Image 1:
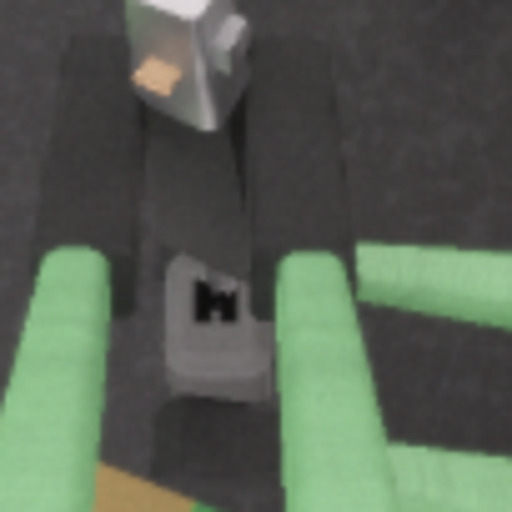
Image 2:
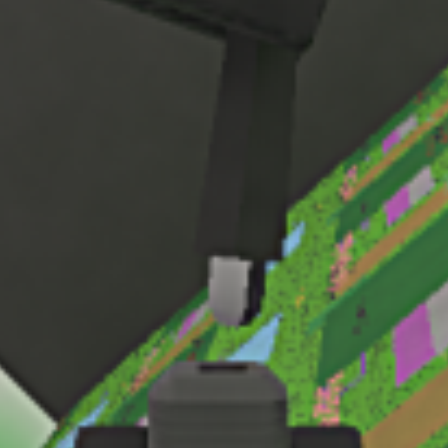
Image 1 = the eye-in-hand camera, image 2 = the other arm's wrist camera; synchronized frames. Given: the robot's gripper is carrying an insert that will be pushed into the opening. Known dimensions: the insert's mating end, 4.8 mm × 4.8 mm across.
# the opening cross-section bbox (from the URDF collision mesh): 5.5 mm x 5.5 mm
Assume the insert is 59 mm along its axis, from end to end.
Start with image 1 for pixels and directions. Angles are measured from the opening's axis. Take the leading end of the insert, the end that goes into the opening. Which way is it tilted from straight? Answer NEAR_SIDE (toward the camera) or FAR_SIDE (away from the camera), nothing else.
NEAR_SIDE
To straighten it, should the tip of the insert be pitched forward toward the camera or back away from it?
The tip should be pitched back away from the camera.
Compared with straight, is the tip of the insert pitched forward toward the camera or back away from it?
The tip is pitched forward toward the camera.
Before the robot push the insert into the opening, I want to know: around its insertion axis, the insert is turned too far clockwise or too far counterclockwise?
Too far clockwise
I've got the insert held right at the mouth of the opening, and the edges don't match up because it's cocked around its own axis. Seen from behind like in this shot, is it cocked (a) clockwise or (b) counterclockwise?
a
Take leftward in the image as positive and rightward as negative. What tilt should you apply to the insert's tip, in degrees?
4°
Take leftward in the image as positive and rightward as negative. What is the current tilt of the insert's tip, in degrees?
-4°
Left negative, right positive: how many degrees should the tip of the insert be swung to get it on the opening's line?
-4°
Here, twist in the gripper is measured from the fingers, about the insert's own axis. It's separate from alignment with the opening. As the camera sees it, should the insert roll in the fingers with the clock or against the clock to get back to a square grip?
against the clock
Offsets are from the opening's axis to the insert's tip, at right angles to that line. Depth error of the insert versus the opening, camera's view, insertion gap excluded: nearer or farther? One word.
farther
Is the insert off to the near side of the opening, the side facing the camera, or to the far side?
far
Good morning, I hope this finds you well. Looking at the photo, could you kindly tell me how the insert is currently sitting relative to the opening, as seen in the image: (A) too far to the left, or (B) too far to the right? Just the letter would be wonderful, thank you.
B
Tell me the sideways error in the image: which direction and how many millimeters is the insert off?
Right, 1.0 mm
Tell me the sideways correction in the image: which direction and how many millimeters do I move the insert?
Left, 1.0 mm
